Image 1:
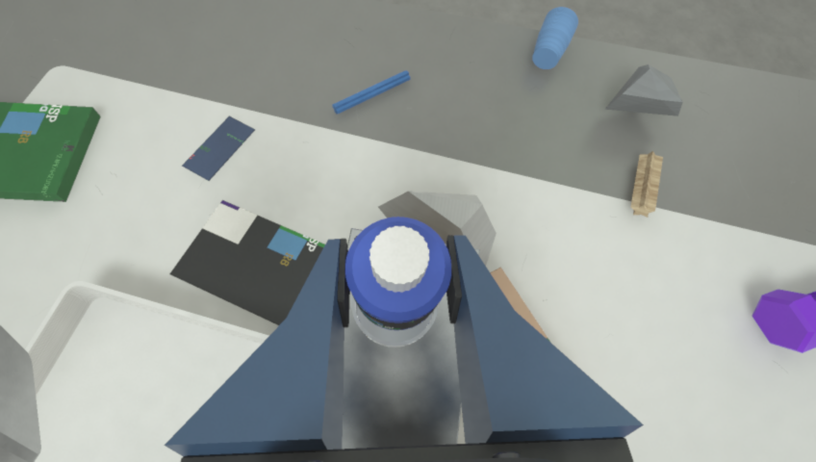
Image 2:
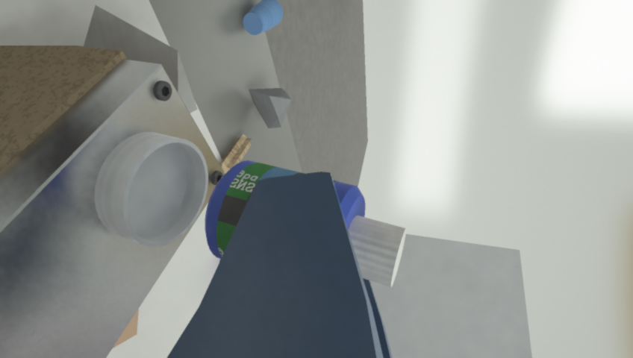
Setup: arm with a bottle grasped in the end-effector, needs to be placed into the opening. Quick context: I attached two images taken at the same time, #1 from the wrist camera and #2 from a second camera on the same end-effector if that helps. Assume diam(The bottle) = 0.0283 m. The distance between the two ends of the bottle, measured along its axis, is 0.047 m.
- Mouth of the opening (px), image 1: (395, 300)
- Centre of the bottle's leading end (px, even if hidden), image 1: (396, 287)
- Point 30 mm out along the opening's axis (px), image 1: (395, 286)
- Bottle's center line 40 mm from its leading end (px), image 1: (399, 261)
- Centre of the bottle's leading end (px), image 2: (233, 208)
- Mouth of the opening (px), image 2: (171, 193)
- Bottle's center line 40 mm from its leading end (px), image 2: (370, 249)
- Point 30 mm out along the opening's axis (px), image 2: (256, 218)
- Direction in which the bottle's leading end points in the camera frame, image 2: [-0.91, -0.22, 0.35]
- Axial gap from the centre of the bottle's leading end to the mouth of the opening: 21.7 mm
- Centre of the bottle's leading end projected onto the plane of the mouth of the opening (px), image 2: (174, 190)
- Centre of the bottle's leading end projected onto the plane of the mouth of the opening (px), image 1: (396, 297)
